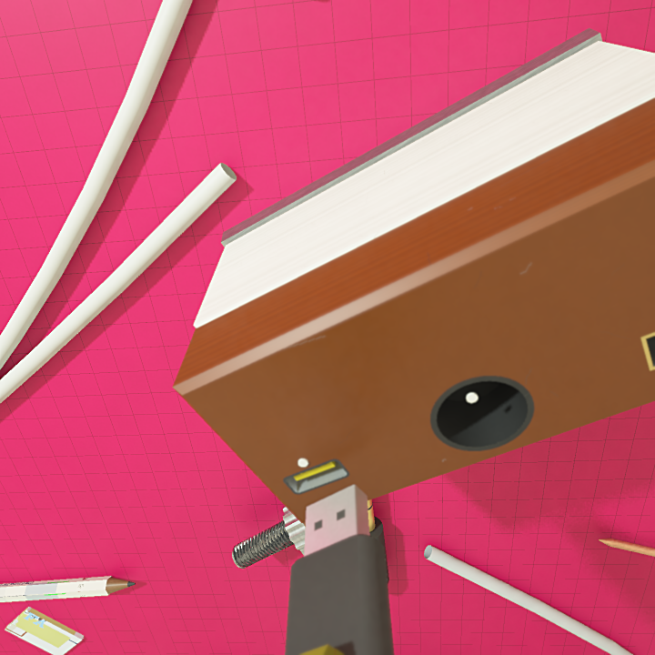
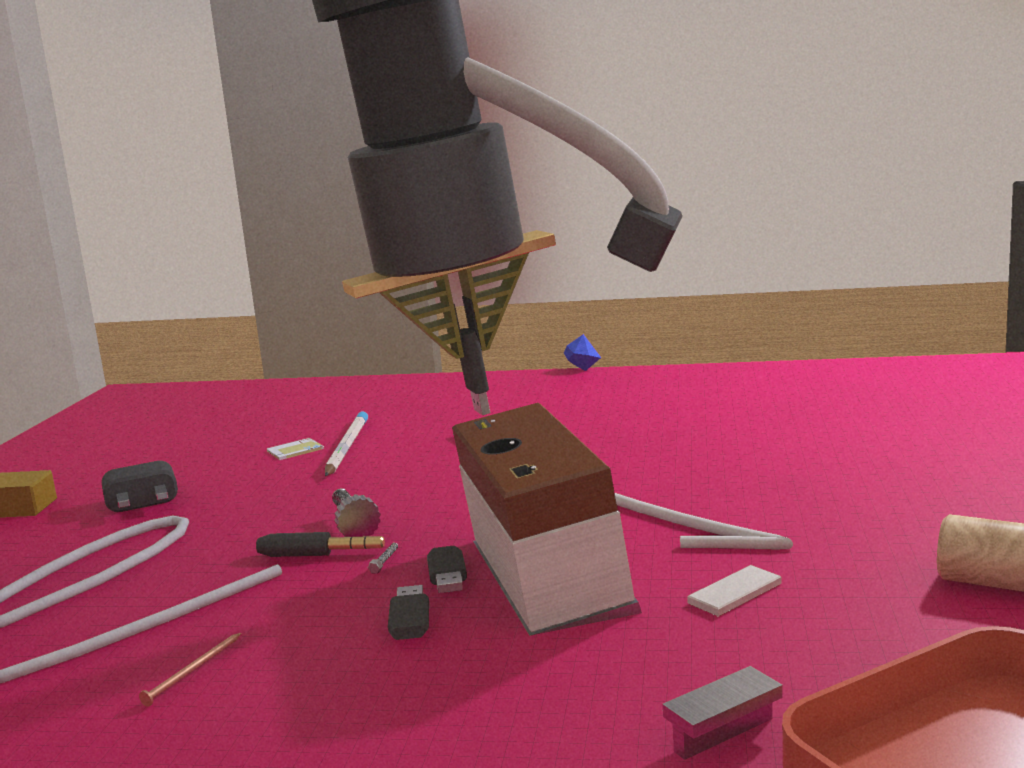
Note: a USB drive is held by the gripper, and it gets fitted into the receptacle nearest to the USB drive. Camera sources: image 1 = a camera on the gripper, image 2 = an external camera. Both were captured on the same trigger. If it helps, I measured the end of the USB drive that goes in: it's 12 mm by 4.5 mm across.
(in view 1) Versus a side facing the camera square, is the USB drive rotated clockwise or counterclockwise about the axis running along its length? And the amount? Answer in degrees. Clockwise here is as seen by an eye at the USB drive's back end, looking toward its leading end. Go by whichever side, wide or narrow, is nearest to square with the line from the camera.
36° counterclockwise
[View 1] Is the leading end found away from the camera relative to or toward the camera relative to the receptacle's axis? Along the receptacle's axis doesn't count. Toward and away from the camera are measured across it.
toward
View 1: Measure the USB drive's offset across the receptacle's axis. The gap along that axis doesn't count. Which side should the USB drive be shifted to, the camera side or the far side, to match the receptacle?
The far side, 2.7 mm.
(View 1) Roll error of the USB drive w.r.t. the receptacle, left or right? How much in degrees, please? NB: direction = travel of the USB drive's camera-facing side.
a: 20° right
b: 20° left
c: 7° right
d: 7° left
d
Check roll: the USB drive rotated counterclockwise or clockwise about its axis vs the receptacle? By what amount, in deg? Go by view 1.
7° counterclockwise
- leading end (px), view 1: (336, 501)
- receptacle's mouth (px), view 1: (316, 477)
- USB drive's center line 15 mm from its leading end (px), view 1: (336, 572)
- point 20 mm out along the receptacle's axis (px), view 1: (313, 564)
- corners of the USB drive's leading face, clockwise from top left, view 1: (305, 506), (354, 483), (367, 495), (319, 517)
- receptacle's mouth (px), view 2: (482, 424)
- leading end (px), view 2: (482, 411)
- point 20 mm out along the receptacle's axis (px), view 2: (475, 387)
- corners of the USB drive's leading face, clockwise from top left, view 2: (474, 410), (482, 407), (490, 413), (482, 415)
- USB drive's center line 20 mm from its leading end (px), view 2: (474, 374)
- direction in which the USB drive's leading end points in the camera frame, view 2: [0.19, 0.94, 0.29]
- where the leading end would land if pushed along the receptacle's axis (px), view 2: (485, 426)
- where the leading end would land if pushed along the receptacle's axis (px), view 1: (336, 468)
